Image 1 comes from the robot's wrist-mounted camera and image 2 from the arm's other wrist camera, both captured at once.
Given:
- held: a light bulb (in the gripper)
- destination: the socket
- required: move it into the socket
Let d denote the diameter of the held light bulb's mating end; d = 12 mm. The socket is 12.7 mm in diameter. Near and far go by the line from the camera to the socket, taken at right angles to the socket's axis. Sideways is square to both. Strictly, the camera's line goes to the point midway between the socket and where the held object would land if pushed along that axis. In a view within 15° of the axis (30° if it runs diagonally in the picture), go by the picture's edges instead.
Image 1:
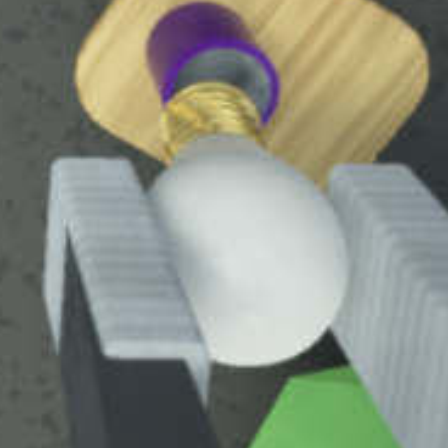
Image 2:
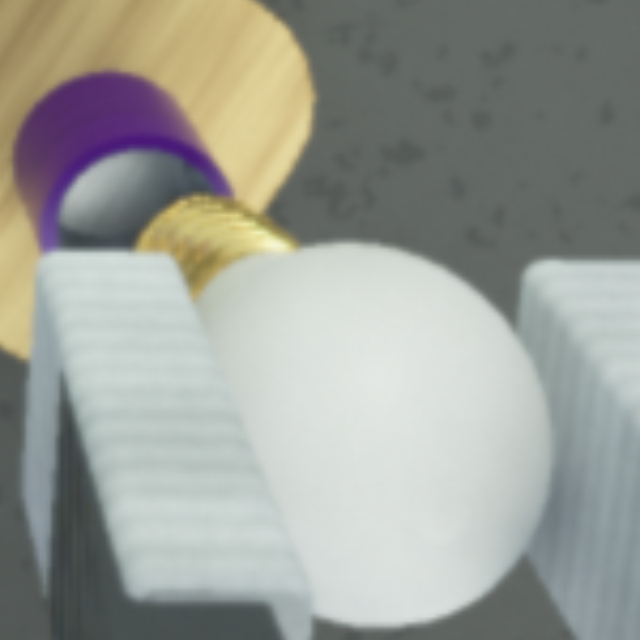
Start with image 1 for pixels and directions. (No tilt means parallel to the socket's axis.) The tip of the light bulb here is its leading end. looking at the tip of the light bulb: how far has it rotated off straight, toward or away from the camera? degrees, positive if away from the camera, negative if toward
-2°

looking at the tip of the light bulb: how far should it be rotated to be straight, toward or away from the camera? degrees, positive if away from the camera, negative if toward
+2°
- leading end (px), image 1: [210, 120]
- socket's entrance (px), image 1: [221, 92]
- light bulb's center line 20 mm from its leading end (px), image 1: [230, 220]
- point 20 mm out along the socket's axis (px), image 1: [262, 171]
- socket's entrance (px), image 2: [139, 228]
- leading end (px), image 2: [205, 270]
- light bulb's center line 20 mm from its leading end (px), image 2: [320, 390]
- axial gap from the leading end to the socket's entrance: 7 mm
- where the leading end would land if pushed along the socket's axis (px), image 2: [180, 225]
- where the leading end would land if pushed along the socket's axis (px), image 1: [197, 93]

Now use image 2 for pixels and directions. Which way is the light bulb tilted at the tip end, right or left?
Left

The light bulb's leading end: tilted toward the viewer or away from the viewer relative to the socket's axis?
away
